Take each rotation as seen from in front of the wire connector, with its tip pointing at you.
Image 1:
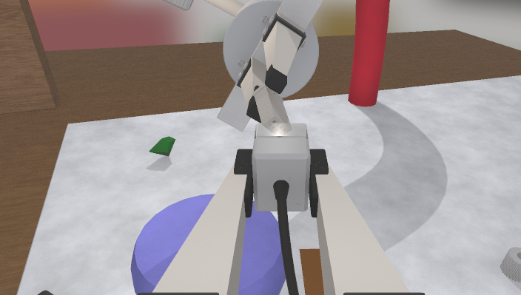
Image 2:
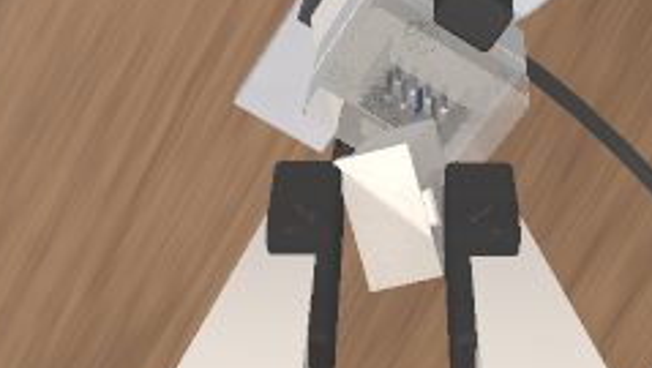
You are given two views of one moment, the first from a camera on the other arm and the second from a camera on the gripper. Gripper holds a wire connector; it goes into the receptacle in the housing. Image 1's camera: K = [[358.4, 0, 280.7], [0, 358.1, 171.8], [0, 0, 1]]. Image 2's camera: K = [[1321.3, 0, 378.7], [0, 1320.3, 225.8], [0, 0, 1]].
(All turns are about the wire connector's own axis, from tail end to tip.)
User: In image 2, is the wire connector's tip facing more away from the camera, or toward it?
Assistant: away

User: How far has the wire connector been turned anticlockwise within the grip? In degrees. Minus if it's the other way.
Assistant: -16
